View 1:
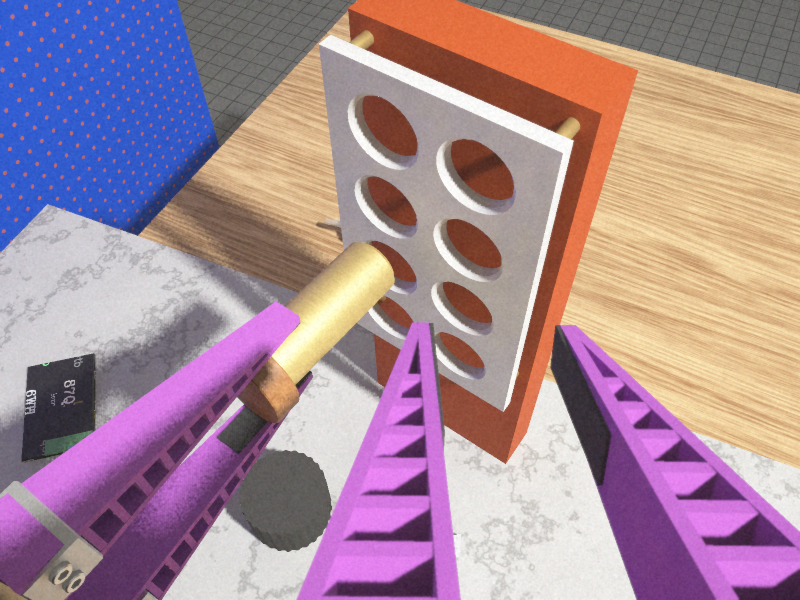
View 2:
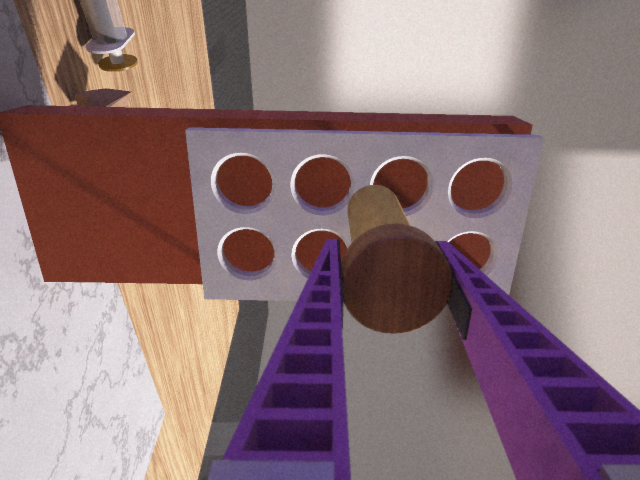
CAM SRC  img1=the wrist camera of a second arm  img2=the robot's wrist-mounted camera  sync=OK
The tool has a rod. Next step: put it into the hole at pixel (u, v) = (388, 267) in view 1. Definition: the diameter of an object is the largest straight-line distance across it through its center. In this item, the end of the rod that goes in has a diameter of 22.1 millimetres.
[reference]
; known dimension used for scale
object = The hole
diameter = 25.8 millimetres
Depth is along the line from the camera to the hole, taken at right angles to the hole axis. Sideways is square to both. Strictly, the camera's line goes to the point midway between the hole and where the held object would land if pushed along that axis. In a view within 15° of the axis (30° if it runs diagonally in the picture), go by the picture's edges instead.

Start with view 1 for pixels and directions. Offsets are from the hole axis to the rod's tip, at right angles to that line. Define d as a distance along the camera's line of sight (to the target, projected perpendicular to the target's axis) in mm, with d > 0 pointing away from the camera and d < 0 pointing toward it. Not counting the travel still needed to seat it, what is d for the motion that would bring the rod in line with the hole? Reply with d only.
22
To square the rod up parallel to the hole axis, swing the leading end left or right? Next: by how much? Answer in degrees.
Left, 2°
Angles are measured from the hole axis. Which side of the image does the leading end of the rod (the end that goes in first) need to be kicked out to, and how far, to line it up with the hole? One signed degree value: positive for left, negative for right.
2°
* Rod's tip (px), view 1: (374, 262)
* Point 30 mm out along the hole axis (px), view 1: (342, 317)
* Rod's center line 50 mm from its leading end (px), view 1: (281, 353)
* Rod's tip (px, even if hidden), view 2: (373, 208)
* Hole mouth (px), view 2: (322, 185)
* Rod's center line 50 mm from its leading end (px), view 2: (388, 260)
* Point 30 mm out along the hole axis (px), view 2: (321, 210)
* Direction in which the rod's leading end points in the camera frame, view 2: [-0.01, -0.37, 0.93]
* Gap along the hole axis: 14 mm
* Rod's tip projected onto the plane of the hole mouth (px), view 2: (370, 196)
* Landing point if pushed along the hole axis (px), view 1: (397, 238)
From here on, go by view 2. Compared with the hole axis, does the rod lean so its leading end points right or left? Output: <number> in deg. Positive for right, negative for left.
0
